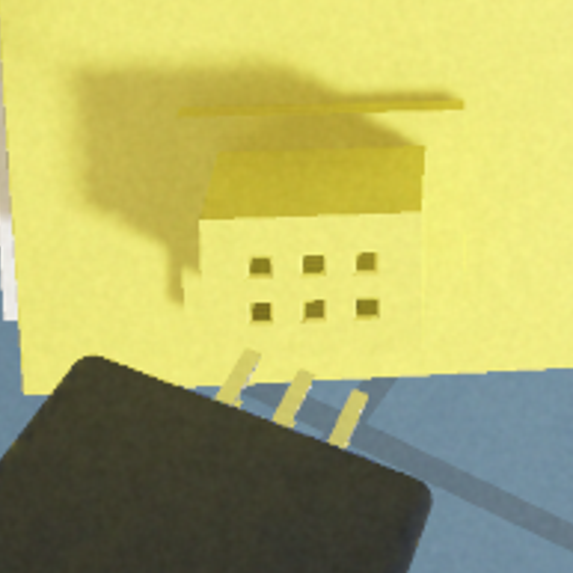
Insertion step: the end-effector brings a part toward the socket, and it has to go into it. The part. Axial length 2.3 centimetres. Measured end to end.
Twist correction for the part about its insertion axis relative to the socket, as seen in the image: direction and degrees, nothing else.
counterclockwise 20°

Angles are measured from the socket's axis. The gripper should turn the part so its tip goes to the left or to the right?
So the tip goes to the left.

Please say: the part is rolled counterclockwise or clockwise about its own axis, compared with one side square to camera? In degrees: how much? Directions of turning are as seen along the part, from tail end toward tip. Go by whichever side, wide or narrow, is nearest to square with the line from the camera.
counterclockwise, 5°

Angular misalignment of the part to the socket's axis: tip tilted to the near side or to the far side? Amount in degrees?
far side, 2°

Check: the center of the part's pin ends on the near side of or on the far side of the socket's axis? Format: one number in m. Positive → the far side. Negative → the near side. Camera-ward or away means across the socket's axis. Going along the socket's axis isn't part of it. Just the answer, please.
0.000
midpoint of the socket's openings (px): (312, 288)
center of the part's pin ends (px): (294, 402)
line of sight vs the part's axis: 34°

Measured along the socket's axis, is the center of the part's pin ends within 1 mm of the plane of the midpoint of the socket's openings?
no
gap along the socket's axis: 0.009 m
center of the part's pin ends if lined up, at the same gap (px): (295, 401)
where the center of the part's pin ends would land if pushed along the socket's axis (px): (312, 288)
